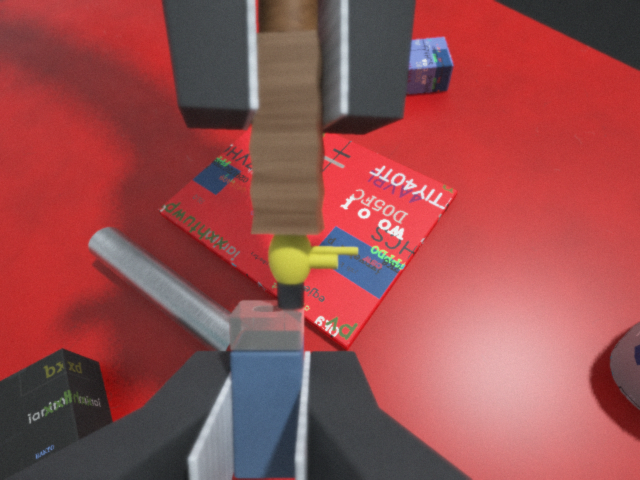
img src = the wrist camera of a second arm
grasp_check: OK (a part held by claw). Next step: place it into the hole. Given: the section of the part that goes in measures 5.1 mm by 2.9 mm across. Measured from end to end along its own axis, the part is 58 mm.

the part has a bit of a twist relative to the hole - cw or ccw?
cw
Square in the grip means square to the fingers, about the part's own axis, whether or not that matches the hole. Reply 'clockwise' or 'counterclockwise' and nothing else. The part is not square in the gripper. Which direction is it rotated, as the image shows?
clockwise
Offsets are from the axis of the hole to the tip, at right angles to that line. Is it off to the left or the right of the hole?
right
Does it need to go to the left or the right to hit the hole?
left
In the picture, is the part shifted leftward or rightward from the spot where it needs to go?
It's shifted rightward.
